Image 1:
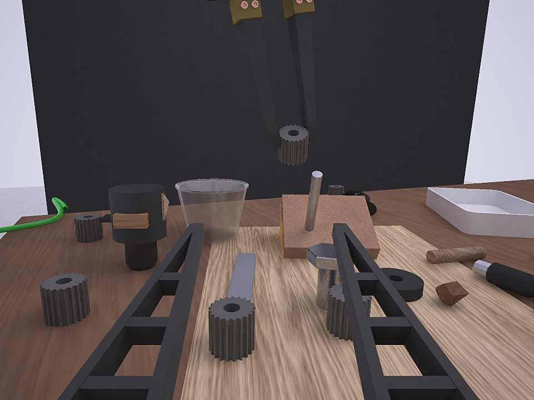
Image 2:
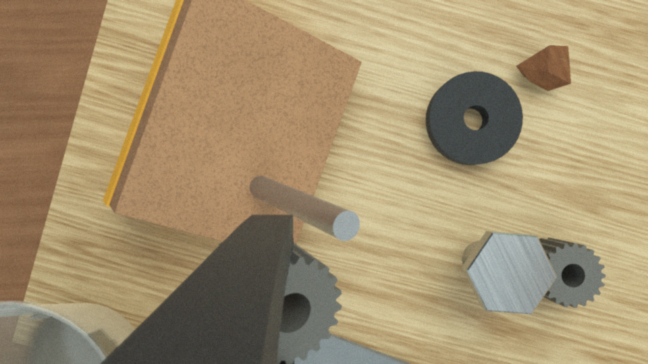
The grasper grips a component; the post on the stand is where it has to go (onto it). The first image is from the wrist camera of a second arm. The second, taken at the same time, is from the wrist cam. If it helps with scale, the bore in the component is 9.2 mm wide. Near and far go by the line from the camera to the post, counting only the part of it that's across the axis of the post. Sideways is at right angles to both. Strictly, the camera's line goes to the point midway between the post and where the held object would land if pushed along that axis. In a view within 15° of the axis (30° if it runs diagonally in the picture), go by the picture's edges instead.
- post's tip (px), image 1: (317,174)
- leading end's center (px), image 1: (292,156)
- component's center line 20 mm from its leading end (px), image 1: (293,137)
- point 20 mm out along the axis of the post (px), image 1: (320,154)
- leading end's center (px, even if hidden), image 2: (252,274)
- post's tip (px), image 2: (346,225)
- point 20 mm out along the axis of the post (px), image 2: (388,244)
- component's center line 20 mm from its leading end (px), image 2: (284,305)
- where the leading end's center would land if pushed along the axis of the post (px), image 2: (251,273)
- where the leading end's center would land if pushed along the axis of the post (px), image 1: (292,157)
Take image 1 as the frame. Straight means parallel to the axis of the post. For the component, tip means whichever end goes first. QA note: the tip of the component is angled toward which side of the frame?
Right
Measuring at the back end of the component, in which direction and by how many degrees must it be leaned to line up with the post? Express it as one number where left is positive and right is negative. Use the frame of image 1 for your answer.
-2.2°
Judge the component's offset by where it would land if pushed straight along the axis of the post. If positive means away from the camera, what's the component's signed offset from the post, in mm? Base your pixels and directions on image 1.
+20 mm
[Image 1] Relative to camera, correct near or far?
Near
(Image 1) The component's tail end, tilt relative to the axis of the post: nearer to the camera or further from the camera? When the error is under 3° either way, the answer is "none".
none
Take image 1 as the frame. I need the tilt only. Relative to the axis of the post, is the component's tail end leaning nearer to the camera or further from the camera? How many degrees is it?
nearer, 1.2°
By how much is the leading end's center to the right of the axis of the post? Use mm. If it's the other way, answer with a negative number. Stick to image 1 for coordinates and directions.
-22
